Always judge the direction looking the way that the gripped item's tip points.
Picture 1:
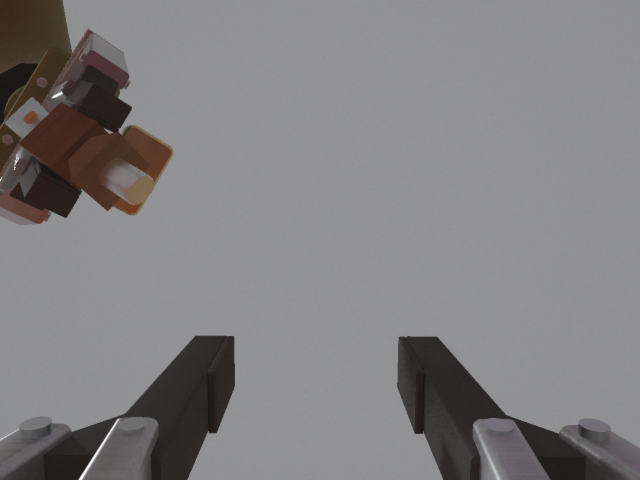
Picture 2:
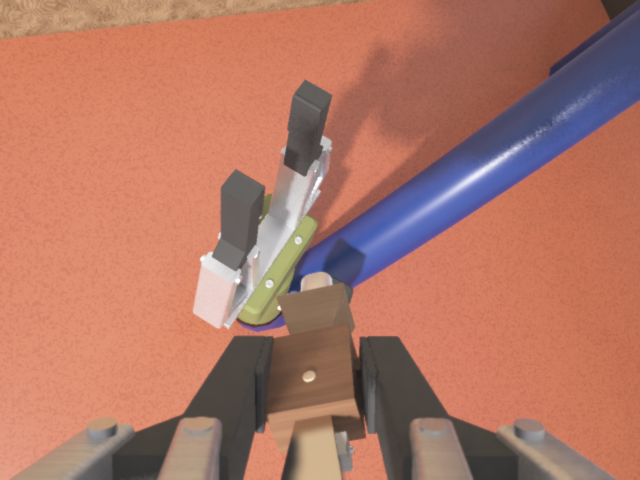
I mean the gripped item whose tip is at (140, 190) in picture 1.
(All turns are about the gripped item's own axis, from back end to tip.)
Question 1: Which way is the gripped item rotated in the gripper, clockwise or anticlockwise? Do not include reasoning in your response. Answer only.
Anticlockwise
